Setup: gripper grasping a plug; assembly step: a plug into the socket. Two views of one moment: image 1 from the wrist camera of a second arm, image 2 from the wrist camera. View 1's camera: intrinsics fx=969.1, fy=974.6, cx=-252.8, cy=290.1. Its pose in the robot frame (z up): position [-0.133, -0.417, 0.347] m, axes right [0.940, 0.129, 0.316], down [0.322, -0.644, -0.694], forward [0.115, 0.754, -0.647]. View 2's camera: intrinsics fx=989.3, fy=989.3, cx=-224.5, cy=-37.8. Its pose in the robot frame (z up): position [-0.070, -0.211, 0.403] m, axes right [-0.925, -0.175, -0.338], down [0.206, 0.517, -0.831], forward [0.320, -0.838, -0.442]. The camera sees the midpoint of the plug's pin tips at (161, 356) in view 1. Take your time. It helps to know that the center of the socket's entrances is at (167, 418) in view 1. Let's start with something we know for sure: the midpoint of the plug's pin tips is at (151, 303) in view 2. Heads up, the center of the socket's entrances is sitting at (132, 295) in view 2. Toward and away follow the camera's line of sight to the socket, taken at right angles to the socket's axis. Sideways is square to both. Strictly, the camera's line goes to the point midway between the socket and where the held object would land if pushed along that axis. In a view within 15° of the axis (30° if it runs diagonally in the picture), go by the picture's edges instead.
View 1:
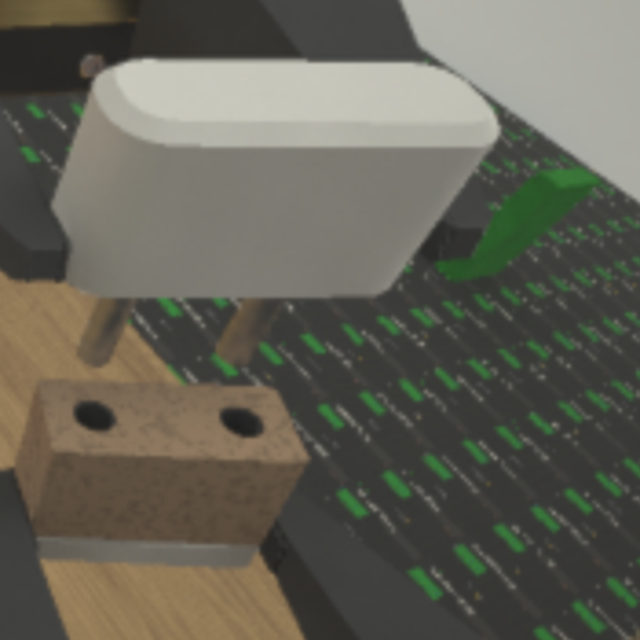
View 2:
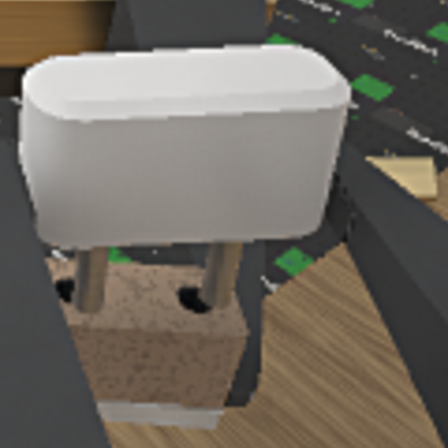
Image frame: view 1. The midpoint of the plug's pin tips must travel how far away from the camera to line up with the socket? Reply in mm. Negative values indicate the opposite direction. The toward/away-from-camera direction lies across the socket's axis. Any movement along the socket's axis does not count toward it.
-5.0
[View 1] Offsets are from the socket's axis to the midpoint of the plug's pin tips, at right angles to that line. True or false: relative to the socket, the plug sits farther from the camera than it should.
True
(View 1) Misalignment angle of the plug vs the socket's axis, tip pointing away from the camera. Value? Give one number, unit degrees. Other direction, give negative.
3
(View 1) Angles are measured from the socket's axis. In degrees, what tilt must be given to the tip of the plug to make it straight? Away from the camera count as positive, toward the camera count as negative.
-3°
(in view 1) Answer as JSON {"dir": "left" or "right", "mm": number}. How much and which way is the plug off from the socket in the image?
{"dir": "left", "mm": 3.4}
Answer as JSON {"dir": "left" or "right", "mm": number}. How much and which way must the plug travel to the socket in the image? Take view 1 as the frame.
{"dir": "right", "mm": 3.4}
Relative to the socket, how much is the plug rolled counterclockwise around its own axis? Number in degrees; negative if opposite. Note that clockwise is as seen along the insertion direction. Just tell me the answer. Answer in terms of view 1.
6
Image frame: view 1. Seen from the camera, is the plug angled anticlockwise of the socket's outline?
Yes
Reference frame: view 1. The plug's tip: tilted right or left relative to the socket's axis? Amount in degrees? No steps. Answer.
Left, 5°
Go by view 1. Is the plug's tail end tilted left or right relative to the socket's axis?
Right
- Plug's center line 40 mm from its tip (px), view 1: (295, 100)
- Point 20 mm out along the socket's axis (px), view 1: (214, 303)
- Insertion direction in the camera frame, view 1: [0.00, 0.76, 0.65]
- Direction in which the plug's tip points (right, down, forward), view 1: [-0.04, 0.70, 0.71]
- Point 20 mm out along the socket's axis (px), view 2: (155, 203)
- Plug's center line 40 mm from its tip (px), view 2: (183, 80)
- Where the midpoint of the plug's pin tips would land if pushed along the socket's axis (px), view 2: (145, 327)
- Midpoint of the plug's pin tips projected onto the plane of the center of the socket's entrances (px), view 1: (150, 385)
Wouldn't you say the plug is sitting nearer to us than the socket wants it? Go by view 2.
Yes
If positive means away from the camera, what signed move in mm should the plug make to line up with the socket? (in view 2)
+5.4 mm
